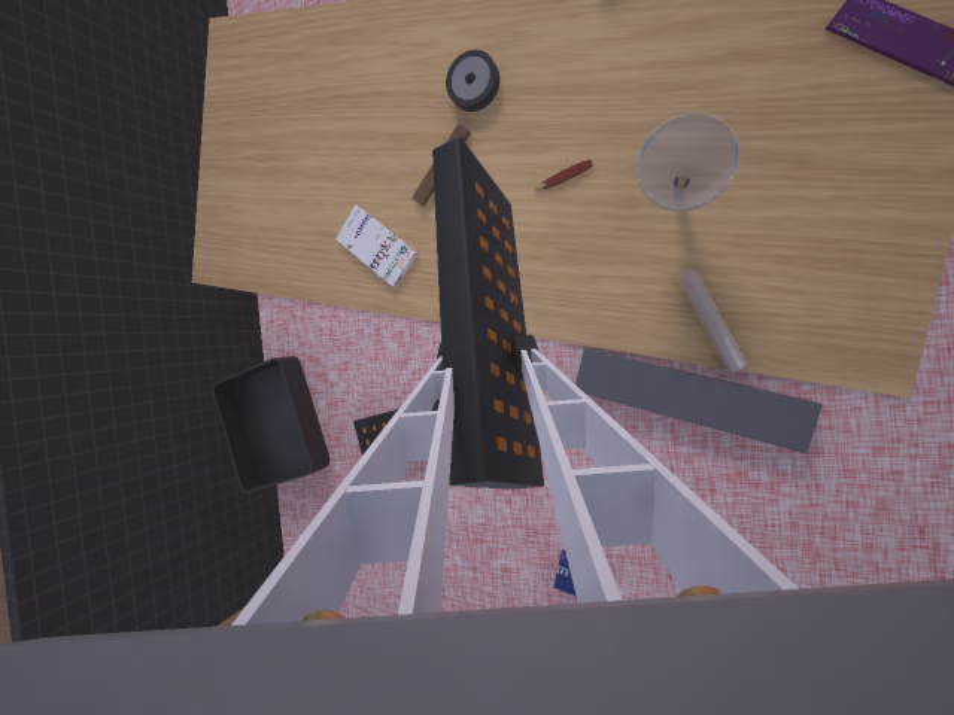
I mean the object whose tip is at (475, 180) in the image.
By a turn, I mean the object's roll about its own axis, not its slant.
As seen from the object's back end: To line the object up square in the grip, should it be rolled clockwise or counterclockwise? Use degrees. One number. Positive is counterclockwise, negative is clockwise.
-25
